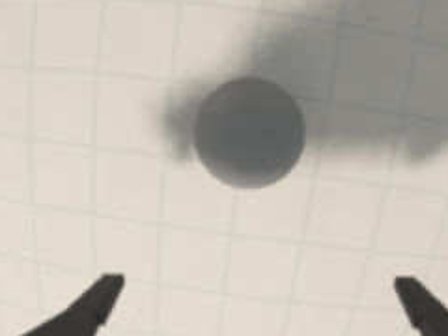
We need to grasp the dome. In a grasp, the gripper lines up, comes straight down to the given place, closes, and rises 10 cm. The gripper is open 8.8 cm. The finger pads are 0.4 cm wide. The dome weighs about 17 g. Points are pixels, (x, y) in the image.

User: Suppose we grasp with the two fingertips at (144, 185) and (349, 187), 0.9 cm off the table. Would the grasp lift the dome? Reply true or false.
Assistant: false
